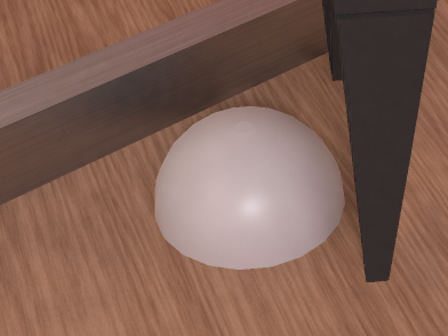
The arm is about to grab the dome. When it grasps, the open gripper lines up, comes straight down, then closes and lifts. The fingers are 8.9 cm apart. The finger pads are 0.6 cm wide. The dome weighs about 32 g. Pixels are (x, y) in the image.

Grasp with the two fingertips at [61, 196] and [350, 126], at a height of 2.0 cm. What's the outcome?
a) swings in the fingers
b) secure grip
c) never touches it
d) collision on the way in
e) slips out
e
